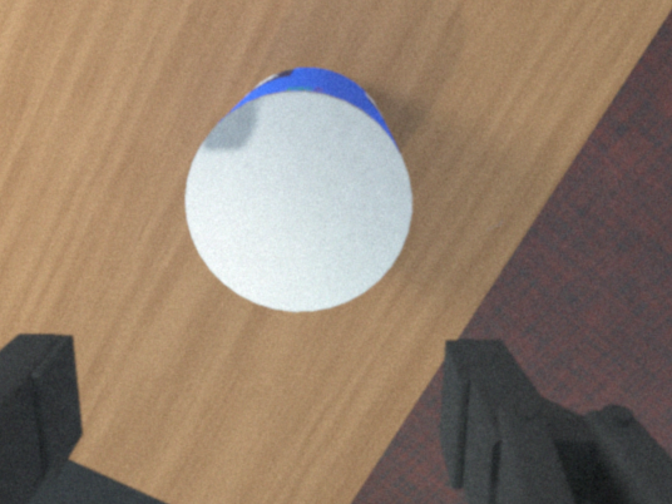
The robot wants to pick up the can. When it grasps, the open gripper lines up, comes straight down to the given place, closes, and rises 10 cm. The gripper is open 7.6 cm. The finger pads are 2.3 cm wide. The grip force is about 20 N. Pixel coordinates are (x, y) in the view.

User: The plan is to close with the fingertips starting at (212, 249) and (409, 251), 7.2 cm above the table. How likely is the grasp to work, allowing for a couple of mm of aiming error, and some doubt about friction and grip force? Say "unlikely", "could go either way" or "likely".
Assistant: could go either way
